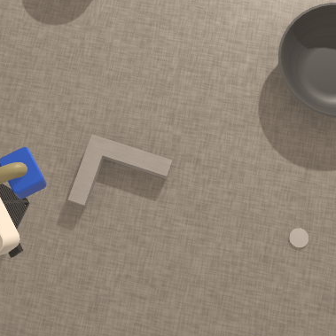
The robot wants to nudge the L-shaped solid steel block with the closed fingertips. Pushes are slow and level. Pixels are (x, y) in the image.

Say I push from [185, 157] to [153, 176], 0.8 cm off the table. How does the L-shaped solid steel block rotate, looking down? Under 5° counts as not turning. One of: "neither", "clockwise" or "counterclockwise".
clockwise
